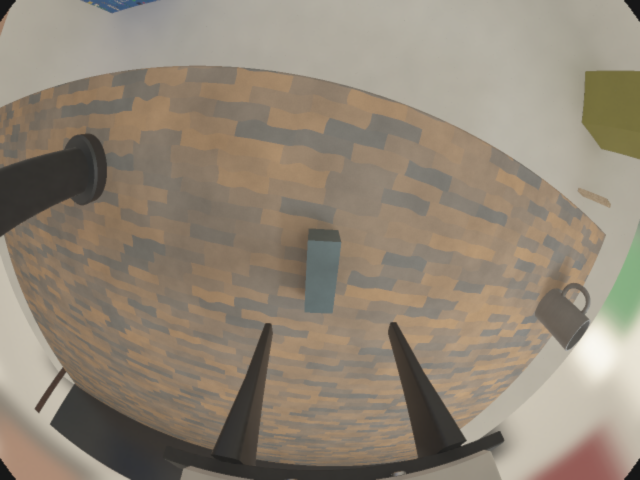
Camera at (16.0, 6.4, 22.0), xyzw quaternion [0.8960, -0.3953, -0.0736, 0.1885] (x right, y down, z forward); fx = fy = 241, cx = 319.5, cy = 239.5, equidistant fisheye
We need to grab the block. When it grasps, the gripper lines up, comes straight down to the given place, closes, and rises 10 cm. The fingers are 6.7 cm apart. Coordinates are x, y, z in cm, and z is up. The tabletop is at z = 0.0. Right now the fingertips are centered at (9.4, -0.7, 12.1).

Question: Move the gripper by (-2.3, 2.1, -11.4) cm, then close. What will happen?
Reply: A finger hits the block on the way in.

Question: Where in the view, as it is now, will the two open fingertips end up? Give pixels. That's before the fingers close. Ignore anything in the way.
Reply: (259, 247) and (326, 248)

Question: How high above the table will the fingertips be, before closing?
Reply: 0.8 cm
